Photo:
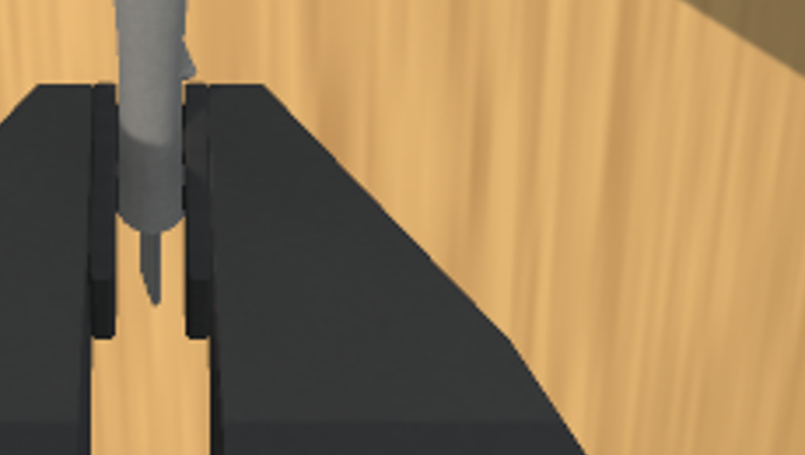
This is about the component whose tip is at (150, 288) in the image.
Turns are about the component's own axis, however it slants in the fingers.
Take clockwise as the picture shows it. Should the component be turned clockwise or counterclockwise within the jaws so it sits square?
clockwise
